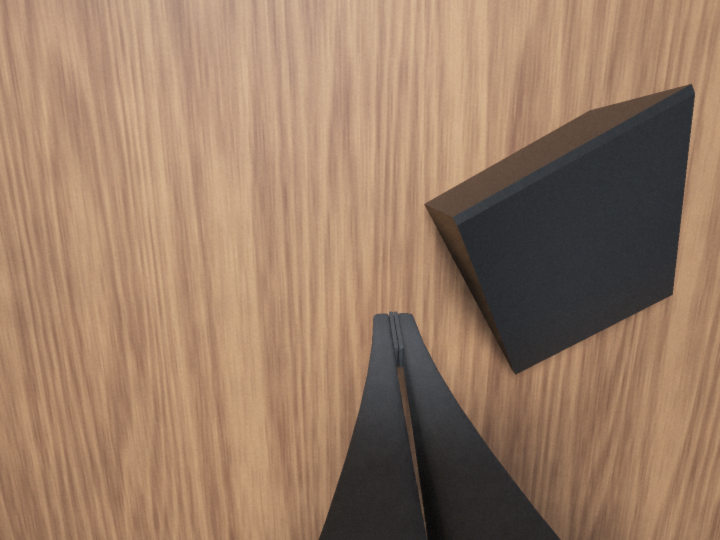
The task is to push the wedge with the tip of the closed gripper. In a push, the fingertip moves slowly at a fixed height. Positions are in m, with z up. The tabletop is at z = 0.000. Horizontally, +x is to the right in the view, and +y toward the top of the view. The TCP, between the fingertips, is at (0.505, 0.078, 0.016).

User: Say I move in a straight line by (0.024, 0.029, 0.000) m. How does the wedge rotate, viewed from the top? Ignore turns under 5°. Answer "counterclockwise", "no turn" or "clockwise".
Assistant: clockwise
